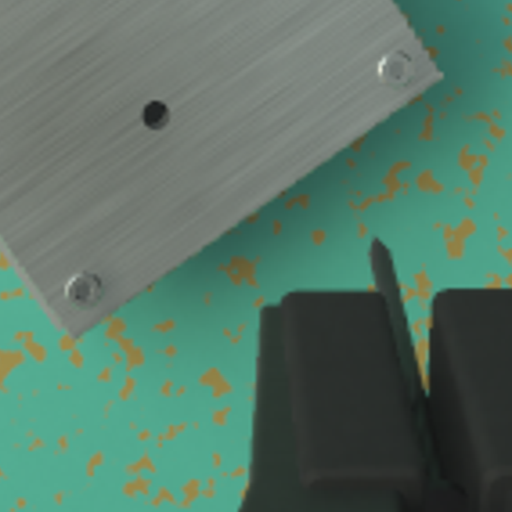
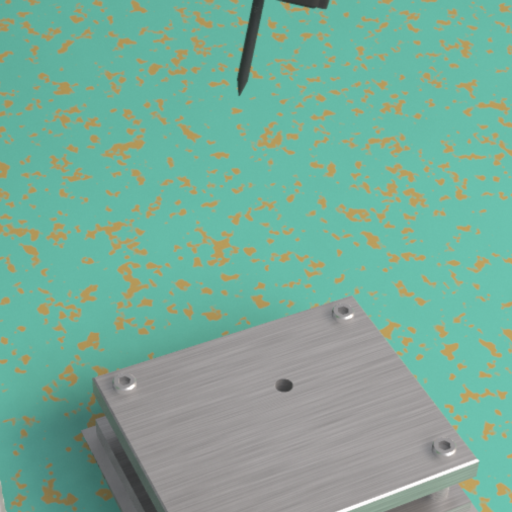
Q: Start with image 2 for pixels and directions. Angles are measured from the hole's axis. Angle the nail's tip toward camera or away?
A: away
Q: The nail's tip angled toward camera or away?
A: toward
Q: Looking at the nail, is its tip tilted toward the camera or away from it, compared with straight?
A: toward
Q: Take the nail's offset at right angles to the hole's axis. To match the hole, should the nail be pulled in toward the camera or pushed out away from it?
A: Pulled in
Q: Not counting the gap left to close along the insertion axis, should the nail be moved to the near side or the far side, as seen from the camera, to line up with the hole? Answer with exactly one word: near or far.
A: near
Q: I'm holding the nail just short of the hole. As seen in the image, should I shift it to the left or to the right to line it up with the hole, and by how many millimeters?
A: To the right, 11.0 mm
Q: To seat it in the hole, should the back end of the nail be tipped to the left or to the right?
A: left
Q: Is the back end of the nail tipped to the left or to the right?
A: right
